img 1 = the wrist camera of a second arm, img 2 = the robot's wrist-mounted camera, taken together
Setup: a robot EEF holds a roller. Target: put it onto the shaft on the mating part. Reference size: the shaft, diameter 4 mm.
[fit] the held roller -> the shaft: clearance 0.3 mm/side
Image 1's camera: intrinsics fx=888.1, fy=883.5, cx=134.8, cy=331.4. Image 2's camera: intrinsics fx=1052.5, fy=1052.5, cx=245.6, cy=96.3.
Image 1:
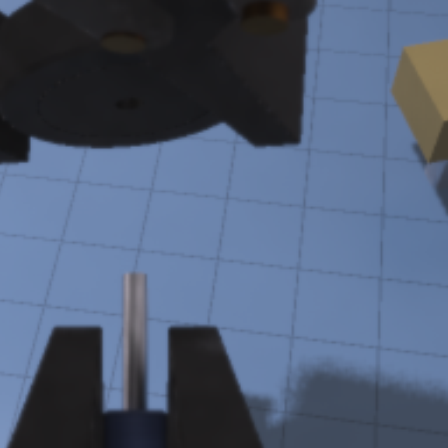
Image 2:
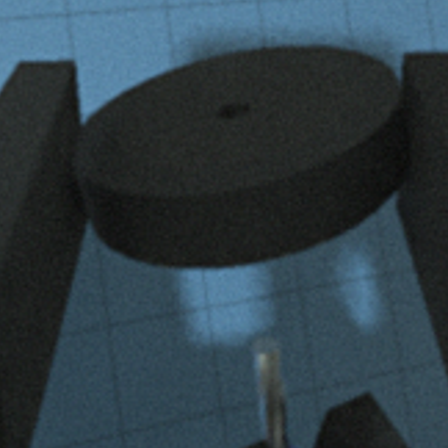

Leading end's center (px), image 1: (129, 103)
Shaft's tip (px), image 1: (135, 274)
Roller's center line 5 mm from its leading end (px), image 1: (126, 74)
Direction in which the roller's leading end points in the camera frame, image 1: [0.09, 0.99, -0.14]
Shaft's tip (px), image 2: (266, 345)
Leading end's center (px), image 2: (249, 181)
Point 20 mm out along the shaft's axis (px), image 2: (253, 224)
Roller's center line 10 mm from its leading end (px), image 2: (233, 112)
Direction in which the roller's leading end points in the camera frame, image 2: [0.20, 0.90, 0.39]
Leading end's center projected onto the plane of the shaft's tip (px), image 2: (268, 355)
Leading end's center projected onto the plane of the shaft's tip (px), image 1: (129, 272)
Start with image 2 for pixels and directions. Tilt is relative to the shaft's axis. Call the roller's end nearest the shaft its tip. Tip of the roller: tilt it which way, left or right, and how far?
6° to the left
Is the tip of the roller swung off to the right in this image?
Yes.
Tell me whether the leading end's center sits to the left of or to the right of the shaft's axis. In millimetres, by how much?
0.1 mm right
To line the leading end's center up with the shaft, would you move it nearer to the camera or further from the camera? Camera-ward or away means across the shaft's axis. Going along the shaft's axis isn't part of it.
Further
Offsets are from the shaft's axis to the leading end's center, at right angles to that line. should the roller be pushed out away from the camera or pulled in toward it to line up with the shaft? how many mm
pushed out away from the camera, 2.3 mm
